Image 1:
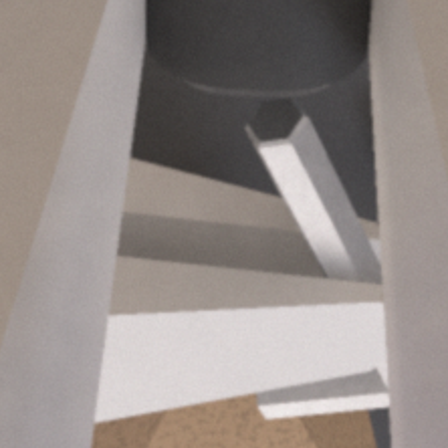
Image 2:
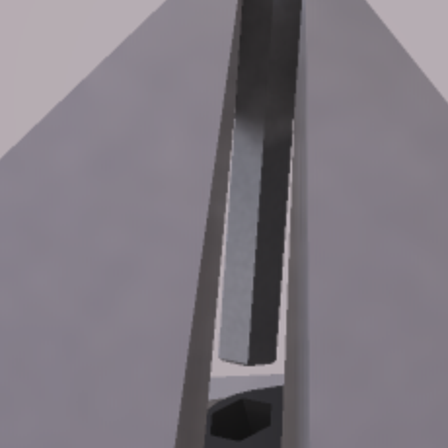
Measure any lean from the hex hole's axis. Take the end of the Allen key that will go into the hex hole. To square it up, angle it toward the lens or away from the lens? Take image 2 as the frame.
Away from the lens
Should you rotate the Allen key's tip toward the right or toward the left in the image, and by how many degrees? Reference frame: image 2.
Toward the right, 18°
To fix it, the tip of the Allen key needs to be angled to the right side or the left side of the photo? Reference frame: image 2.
It needs to be angled to the right side.
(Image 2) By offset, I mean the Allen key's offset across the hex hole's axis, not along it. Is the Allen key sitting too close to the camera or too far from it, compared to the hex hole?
Too close
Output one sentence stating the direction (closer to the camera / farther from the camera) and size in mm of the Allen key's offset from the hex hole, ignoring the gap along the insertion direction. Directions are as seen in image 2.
The Allen key is 1.6 mm closer to the camera.
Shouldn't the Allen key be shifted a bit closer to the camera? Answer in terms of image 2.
No
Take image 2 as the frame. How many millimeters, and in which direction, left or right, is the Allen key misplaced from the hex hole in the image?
2.2 mm, right
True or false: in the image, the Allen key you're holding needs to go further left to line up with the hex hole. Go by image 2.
True
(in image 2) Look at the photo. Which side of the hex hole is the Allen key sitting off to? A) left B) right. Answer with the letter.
B
